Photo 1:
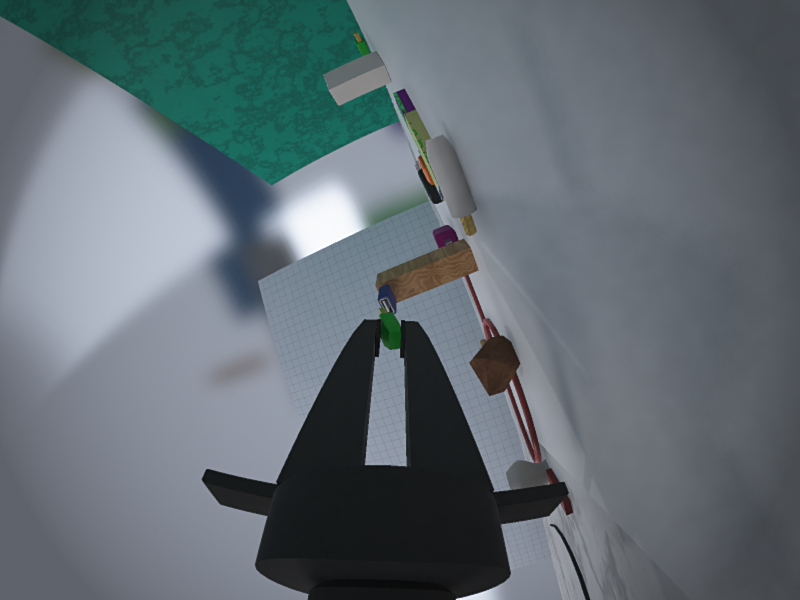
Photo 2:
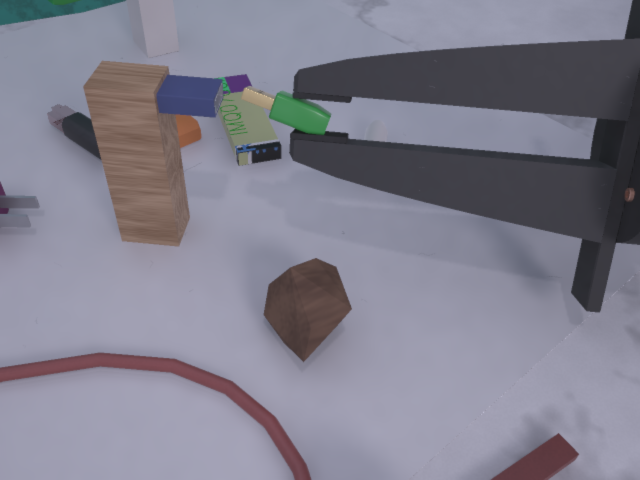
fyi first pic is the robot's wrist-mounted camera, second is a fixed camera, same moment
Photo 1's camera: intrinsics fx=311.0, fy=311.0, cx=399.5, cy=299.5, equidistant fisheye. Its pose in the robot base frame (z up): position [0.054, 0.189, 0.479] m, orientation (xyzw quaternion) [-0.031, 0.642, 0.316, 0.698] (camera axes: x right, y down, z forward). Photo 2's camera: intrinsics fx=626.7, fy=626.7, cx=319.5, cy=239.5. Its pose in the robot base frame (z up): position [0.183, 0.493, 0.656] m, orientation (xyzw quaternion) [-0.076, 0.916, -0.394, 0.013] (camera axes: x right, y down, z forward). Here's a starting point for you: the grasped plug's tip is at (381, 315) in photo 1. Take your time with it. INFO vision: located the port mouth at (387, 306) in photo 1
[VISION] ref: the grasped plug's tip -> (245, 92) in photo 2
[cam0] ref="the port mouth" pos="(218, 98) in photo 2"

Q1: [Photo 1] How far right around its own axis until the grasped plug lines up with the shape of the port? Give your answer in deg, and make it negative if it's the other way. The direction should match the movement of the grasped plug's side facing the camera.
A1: -27

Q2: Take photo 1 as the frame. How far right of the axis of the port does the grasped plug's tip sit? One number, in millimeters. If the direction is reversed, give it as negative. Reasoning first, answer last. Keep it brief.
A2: Tip at (381, 315), port at (387, 306)
Gap along the axis ≈ 10.4 mm
Pushed straight in, it lands at (382, 308)
Its miss has a component of 4.3 px left
Scale that way ≈ 1.39 px/mm
Offset = 4.3 / 1.39 = 3.1 mm
Answer: -3.1

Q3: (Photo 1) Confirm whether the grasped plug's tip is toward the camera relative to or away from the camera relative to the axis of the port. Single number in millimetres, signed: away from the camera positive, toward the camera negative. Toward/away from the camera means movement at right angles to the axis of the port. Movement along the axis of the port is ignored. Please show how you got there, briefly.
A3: Photo 1: tip at (381, 315), port at (387, 306)
Photo 2: tip at (245, 92), port at (218, 98)
Let g be the gap along the axis, d the offset away from photo 1's camera, and s the offset to the right in photo 1
s ≈ -3.1 mm
In photo 1 it looks 6.5 mm out along the axis: 0.46 g + 0.89 d + 0.01 s = 6.5
In photo 2 it looks 9.7 mm out along the axis: 0.98 g - 0.22 d + 0.01 s = 9.7
Solving: g = 10.4 mm, d = 2.0 mm
Answer: 2.0

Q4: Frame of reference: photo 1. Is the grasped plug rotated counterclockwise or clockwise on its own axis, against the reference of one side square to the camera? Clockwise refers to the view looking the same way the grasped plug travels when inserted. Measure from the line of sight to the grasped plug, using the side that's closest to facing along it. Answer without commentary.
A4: clockwise

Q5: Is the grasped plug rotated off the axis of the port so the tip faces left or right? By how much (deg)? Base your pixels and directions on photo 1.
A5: left, 16°

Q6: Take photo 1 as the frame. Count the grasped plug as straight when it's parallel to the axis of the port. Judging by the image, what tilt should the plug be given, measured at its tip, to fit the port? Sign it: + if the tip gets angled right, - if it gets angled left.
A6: 16°

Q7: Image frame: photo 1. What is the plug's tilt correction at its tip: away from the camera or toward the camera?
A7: The tip needs 2° toward the camera.

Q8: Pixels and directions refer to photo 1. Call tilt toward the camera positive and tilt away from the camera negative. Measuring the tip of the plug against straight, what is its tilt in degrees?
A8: -2°
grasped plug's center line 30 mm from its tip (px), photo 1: (393, 337)
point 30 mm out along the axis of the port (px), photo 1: (385, 328)
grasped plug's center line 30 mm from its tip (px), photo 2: (319, 120)
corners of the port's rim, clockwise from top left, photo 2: (221, 84), (222, 95), (215, 112), (214, 101)
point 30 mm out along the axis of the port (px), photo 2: (296, 104)
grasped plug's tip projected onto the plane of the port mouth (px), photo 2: (217, 89)
